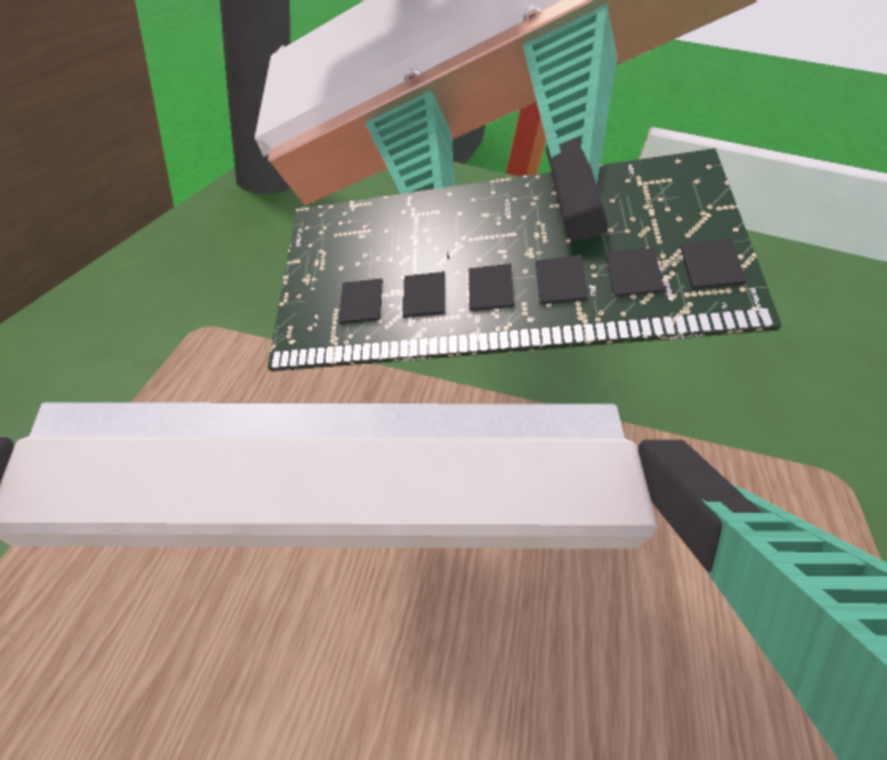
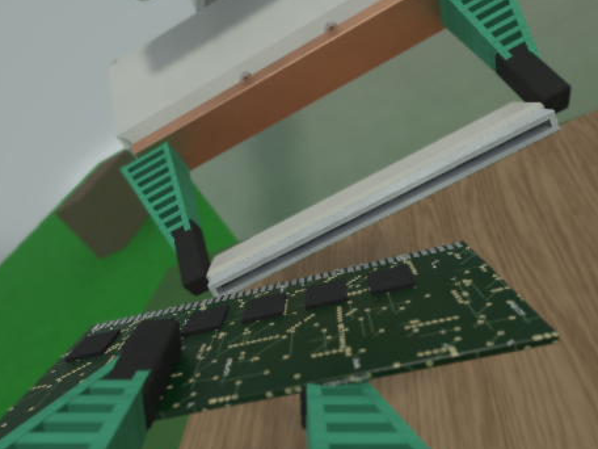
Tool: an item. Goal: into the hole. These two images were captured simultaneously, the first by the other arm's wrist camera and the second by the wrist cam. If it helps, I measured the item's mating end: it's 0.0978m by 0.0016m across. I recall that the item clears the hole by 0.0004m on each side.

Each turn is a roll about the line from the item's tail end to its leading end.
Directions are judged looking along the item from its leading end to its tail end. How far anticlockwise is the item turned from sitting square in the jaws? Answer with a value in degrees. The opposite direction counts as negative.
-15
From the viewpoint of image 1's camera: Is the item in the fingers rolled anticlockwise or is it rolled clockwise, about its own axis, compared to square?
clockwise
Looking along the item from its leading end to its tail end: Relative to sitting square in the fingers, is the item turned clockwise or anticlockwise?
clockwise
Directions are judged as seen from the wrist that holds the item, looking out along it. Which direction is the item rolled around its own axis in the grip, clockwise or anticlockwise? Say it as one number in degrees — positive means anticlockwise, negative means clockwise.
15
